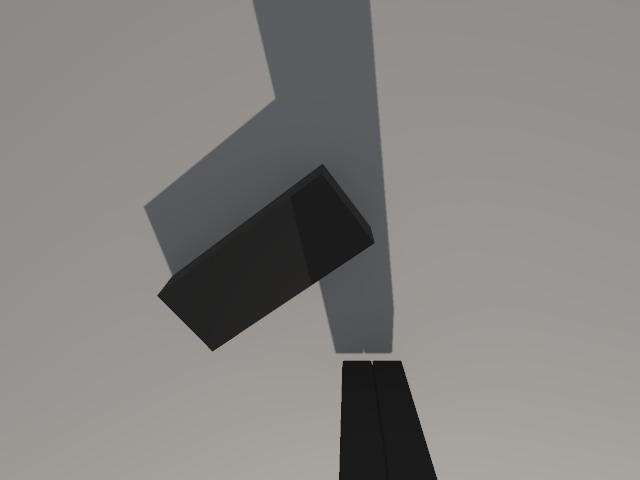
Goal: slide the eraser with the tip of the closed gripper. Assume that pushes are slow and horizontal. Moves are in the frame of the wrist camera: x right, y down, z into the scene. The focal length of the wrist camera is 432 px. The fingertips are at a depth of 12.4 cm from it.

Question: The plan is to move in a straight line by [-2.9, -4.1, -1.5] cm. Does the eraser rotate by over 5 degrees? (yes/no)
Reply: yes
